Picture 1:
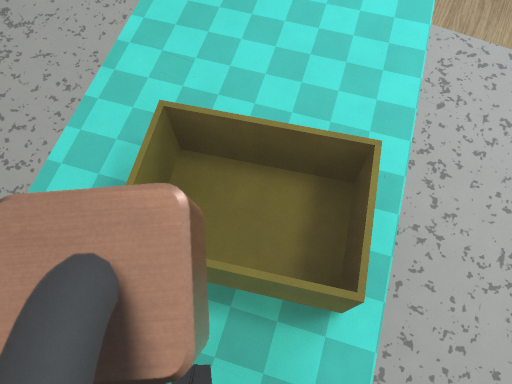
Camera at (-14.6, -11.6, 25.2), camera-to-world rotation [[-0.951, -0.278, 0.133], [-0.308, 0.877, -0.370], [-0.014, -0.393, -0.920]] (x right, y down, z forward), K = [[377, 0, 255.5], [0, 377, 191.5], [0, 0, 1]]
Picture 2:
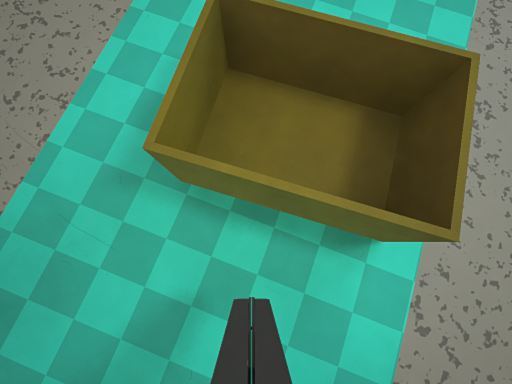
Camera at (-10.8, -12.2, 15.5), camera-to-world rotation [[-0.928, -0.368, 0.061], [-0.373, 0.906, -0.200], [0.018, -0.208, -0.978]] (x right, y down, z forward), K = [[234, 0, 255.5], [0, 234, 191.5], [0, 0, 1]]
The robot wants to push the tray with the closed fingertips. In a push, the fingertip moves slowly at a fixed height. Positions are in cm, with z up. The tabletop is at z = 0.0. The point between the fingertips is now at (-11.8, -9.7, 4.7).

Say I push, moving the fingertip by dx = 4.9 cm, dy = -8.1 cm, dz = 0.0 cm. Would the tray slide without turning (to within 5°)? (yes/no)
no
